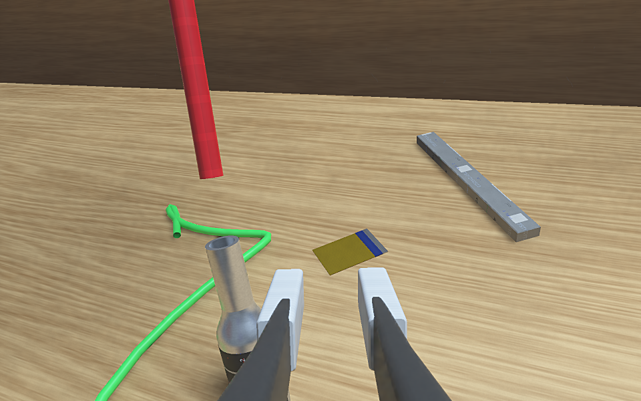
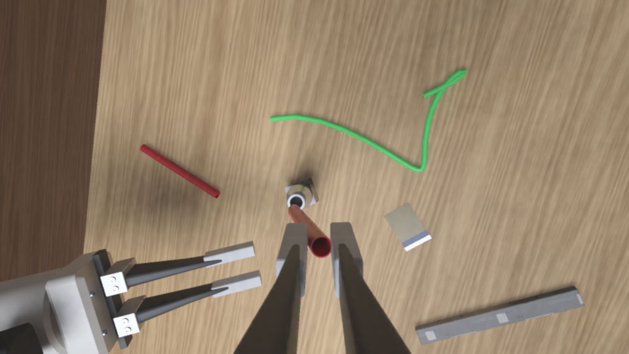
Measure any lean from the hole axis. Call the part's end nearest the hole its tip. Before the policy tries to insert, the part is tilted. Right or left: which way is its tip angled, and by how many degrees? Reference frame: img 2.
Left, 10 degrees
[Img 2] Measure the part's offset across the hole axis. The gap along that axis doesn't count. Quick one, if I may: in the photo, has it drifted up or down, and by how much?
Down, 3 mm
